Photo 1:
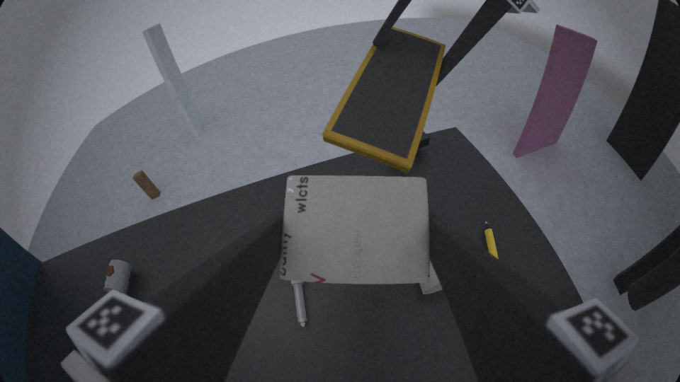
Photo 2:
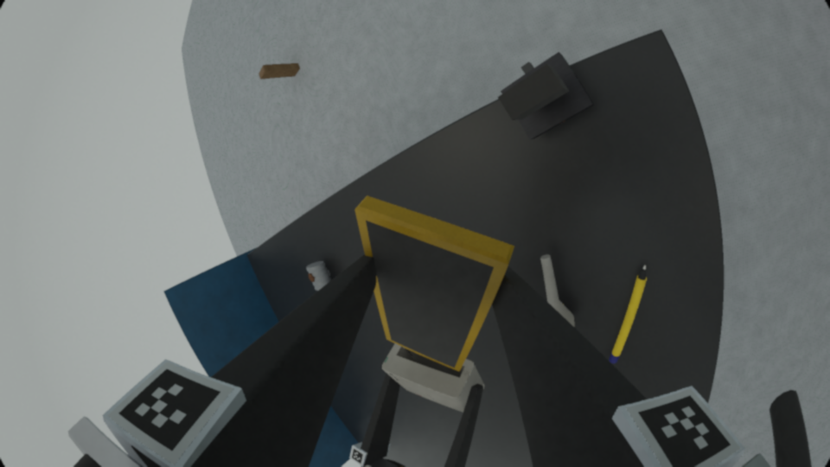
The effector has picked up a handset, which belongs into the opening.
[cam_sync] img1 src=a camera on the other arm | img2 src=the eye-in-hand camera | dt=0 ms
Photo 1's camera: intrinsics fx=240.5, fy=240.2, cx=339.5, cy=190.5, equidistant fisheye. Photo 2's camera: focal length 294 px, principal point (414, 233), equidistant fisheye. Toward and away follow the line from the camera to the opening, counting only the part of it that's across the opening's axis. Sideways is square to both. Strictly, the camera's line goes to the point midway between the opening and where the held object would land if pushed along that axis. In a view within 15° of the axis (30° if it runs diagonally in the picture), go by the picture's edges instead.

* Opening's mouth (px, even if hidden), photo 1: (357, 188)
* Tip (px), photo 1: (365, 154)
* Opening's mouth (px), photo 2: (428, 361)
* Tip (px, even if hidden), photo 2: (424, 351)
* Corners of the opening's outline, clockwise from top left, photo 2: (401, 345), (465, 366), (459, 377), (396, 355)
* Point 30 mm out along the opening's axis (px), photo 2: (415, 344)
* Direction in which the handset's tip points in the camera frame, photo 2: [0.01, 0.66, 0.75]
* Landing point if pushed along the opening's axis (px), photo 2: (433, 362)
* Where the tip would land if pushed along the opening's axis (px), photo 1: (365, 188)
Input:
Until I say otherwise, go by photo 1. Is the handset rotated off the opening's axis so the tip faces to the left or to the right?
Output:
Left
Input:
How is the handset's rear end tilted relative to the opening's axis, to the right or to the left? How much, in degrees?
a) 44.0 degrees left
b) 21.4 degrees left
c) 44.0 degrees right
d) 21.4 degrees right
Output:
d
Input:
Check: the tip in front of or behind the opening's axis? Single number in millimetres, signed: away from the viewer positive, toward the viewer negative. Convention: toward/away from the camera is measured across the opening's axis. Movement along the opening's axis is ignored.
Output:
0
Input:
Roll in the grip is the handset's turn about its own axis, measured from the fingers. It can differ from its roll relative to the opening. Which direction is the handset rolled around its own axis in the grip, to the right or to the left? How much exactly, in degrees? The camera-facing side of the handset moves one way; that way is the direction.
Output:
Left, 21.8 degrees
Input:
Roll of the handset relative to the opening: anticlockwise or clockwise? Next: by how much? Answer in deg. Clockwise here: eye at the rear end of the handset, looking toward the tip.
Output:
Anticlockwise, 1.3 degrees
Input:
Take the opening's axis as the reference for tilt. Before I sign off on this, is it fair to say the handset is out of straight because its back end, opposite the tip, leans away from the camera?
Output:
Yes
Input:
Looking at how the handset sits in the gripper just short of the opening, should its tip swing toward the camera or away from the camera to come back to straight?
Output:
Its tip should swing 2.0° away from the camera.
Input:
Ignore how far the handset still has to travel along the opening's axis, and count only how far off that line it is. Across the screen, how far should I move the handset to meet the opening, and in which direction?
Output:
4 mm to the left
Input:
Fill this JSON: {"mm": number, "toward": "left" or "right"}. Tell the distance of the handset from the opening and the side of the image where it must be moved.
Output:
{"mm": 4, "toward": "left"}
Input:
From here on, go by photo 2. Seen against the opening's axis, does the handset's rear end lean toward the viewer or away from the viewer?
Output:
Toward
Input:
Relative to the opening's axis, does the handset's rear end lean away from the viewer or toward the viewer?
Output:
Toward
